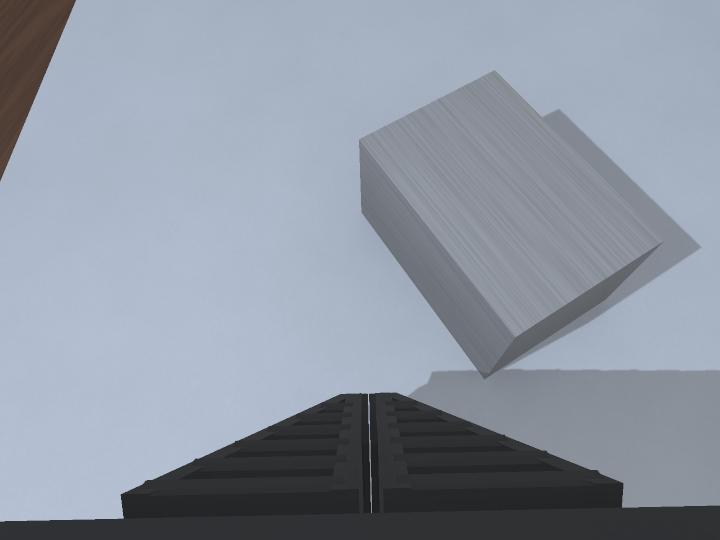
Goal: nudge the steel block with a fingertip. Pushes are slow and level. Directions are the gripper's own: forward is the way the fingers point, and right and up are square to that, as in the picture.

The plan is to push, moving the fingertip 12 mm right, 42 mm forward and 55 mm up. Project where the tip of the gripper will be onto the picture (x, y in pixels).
(411, 134)

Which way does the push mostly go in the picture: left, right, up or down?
up

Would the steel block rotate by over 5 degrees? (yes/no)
yes

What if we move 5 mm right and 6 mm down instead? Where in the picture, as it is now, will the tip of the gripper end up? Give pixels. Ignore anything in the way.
(395, 454)

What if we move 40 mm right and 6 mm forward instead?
(573, 408)

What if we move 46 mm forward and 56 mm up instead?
(361, 133)

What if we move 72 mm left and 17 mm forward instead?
(38, 399)
